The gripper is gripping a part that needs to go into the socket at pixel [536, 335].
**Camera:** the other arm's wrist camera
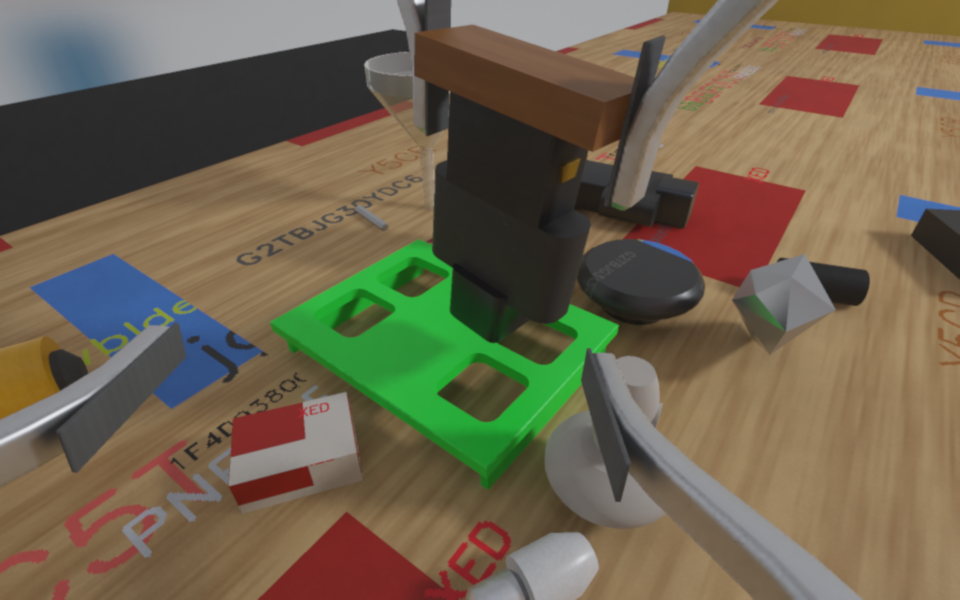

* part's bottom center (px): (491, 314)
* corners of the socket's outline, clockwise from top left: (488, 339), (527, 306), (582, 332), (546, 368)

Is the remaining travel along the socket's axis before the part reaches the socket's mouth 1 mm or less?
no
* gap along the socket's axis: 17.1 mm

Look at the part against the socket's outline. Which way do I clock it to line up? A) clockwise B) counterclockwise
B

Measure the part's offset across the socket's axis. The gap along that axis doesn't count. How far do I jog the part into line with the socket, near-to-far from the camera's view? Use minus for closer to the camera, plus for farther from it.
+10.5 mm

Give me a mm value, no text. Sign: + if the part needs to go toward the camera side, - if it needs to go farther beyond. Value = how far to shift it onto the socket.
-10.5

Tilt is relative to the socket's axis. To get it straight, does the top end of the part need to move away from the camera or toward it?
Away

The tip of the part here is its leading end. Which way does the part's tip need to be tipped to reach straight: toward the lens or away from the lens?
Toward the lens, by 3.2°.

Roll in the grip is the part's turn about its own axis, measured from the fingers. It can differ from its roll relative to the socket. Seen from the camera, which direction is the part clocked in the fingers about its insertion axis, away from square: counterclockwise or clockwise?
clockwise

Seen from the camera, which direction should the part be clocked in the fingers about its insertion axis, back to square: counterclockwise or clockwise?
counterclockwise

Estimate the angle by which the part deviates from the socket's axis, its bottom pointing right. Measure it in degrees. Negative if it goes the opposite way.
-5.5

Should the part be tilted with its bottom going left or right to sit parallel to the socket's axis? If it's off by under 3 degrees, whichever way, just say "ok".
right
